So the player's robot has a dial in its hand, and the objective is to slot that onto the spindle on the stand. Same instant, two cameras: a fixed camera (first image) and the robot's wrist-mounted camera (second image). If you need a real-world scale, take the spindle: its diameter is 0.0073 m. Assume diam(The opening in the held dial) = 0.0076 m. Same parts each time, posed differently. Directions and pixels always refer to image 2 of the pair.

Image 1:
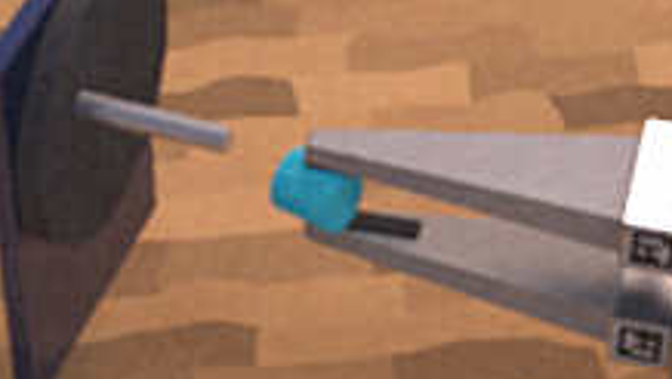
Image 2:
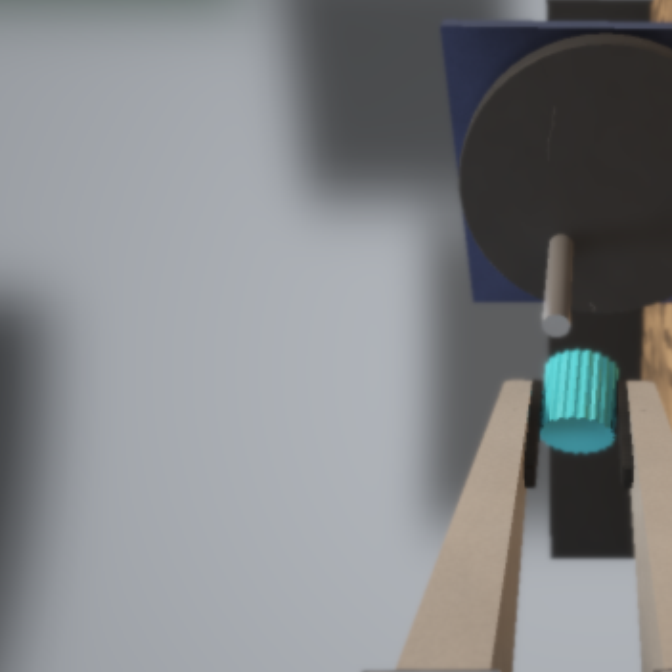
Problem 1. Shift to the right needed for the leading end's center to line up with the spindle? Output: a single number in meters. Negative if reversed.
-0.0069

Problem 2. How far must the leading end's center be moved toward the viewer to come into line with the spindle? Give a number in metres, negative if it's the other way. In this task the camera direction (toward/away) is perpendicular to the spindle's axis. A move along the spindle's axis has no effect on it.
0.0005
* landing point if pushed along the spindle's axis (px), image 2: (582, 328)

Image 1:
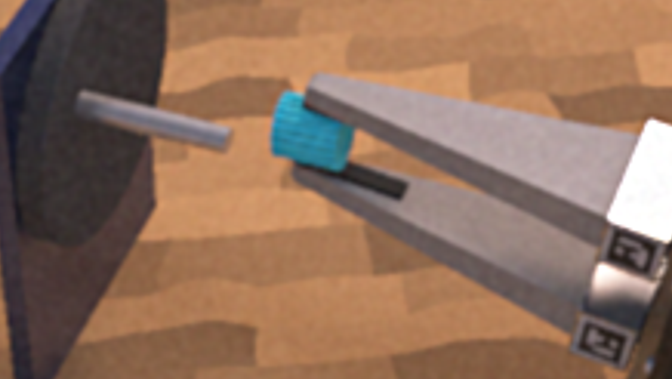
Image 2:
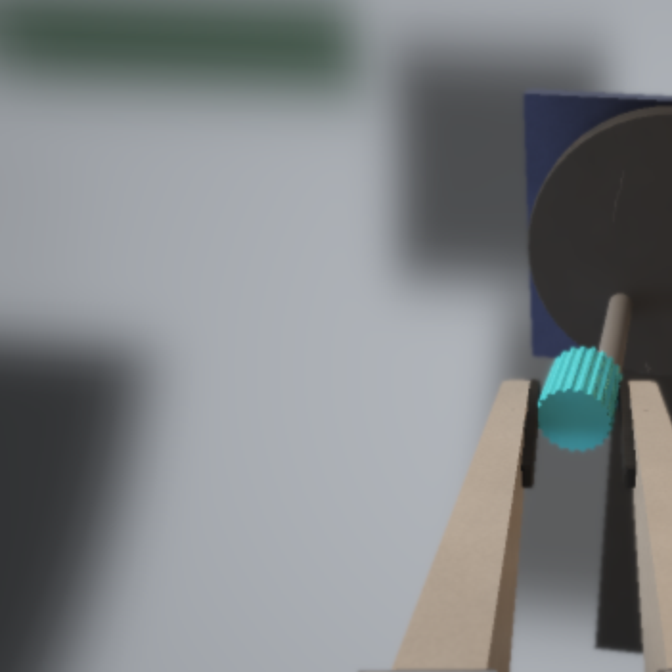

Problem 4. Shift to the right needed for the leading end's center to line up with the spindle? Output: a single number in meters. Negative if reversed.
0.0050

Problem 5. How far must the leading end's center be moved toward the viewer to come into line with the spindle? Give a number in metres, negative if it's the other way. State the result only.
-0.0066
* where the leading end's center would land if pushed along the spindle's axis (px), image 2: (592, 352)

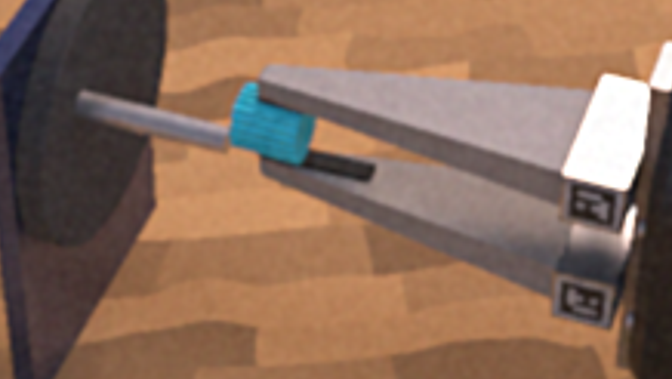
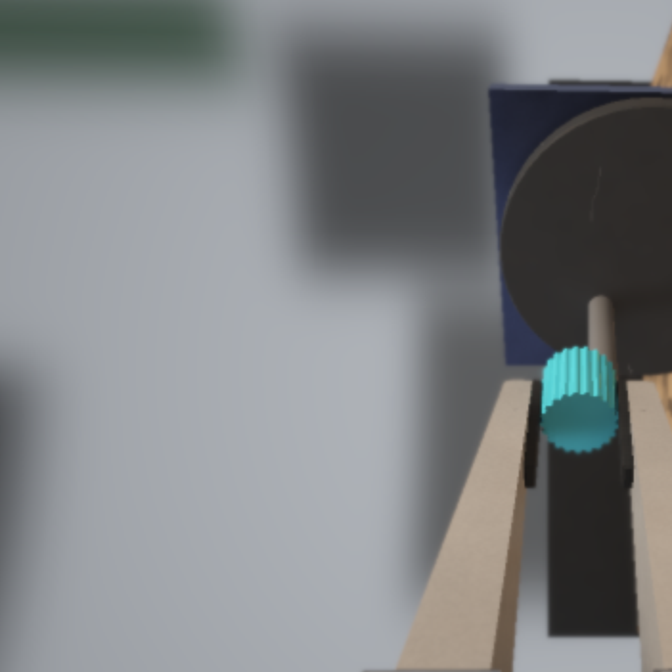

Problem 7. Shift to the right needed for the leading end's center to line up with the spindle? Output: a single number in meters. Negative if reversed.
0.0060

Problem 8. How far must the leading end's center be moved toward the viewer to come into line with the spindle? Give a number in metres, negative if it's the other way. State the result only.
-0.0049
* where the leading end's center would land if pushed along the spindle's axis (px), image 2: (579, 371)

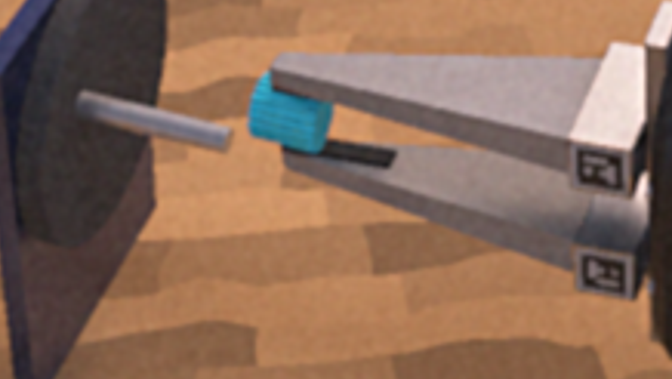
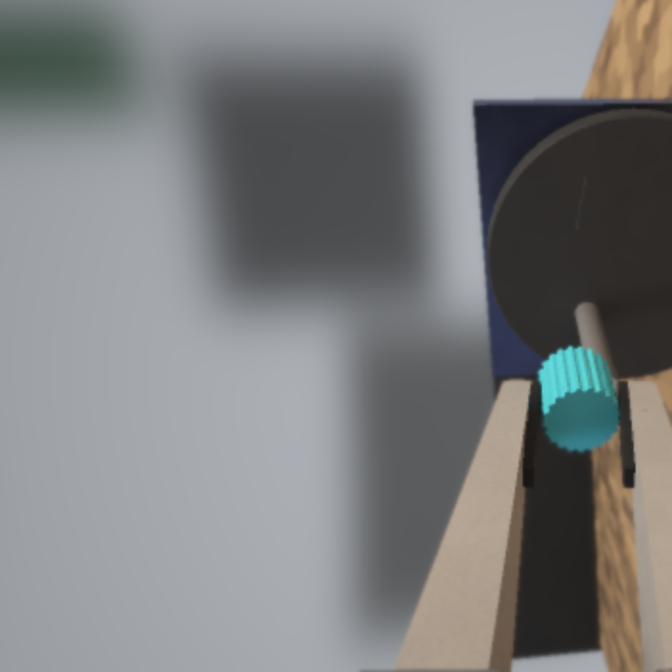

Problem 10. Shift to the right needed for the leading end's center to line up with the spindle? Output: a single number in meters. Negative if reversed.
0.0069

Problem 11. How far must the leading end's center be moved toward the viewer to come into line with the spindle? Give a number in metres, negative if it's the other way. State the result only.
-0.0091
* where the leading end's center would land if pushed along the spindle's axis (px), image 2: (572, 364)

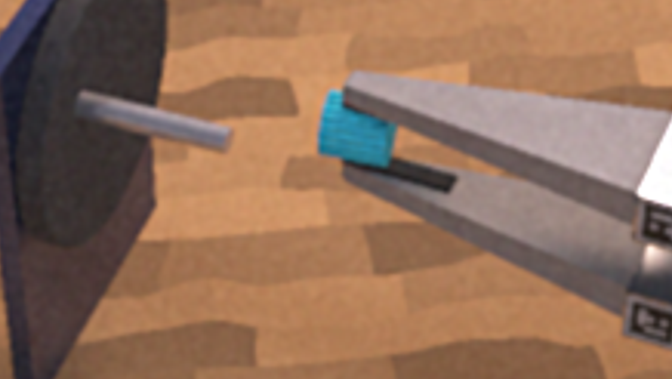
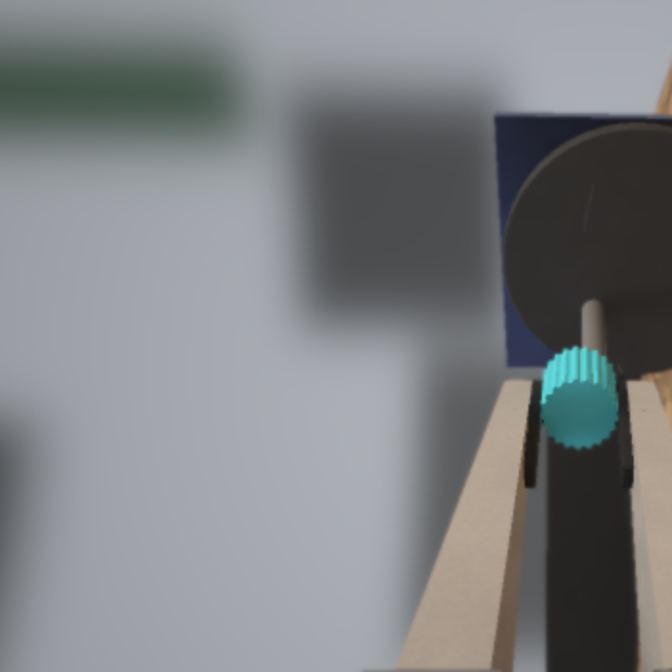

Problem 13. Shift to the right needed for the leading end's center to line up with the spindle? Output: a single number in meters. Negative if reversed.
0.0041

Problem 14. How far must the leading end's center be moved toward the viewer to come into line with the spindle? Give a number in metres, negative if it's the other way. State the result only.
-0.0116
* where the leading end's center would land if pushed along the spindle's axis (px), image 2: (580, 337)
